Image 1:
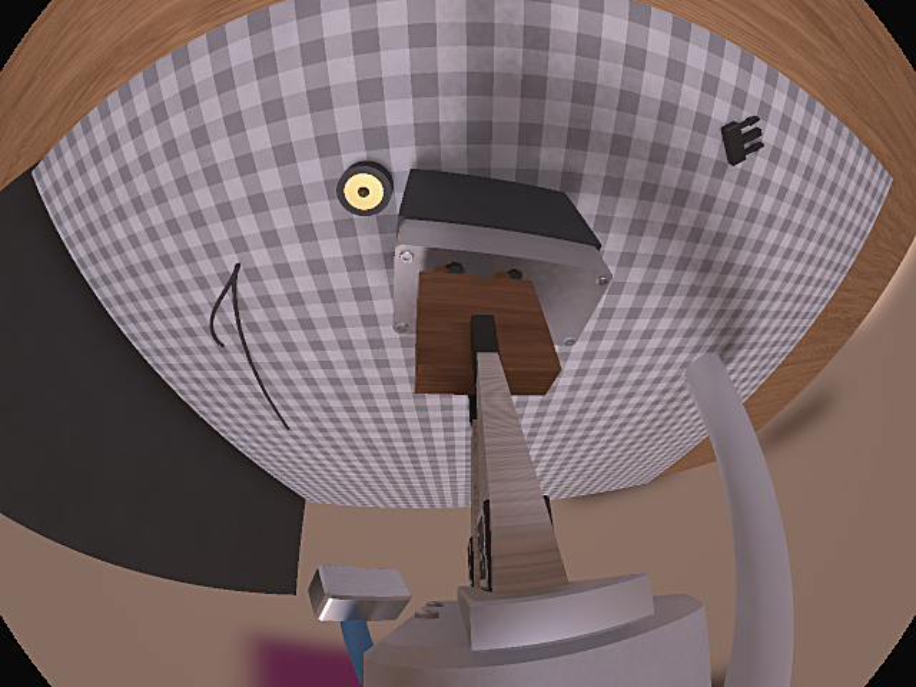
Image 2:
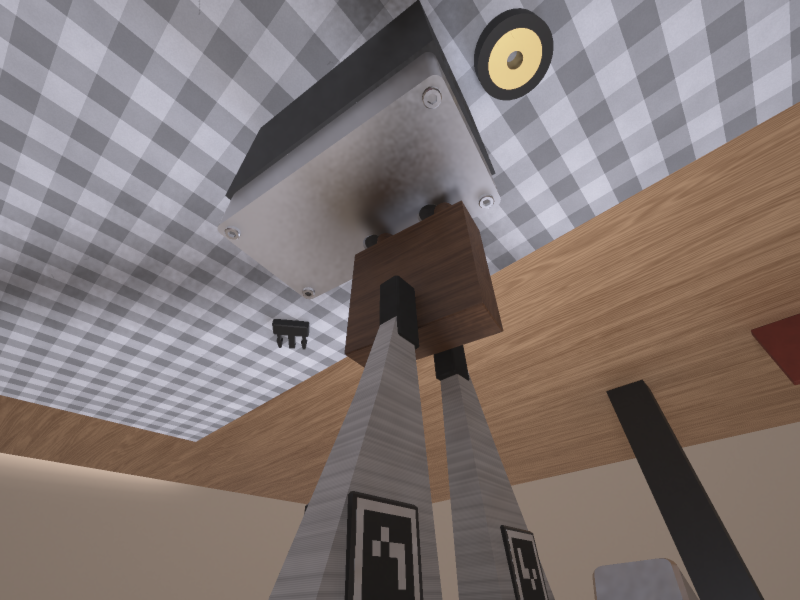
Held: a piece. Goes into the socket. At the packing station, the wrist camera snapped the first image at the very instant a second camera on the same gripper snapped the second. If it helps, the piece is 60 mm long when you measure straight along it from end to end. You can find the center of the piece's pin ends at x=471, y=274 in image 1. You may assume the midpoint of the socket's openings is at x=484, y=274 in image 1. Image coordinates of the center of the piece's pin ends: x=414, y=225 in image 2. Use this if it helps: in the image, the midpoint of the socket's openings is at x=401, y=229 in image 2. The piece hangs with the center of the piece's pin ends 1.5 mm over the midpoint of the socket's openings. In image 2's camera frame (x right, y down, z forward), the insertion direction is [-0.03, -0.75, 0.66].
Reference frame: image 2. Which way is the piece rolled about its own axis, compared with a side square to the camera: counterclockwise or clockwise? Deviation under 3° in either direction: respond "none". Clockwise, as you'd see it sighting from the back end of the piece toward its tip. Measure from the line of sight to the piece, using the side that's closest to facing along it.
counterclockwise

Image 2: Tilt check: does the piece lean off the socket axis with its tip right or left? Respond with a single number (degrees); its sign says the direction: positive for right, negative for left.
1

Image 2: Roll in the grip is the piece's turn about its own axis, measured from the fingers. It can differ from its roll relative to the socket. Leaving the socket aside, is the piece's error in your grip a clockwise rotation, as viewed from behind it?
Yes

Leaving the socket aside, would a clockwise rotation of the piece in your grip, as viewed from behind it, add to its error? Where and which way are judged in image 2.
Yes

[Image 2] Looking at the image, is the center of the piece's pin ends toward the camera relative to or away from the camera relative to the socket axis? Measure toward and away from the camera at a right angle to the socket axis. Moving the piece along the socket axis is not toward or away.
toward
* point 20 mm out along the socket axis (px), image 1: x=489, y=302
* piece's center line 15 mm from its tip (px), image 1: x=474, y=295
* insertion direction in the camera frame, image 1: [-0.03, -0.75, 0.66]
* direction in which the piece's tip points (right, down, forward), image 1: [-0.07, -0.75, 0.65]
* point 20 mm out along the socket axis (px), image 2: x=403, y=260
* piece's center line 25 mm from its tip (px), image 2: x=416, y=266
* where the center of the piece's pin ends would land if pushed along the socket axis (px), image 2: x=413, y=223
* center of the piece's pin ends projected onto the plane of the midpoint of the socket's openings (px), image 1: x=471, y=273
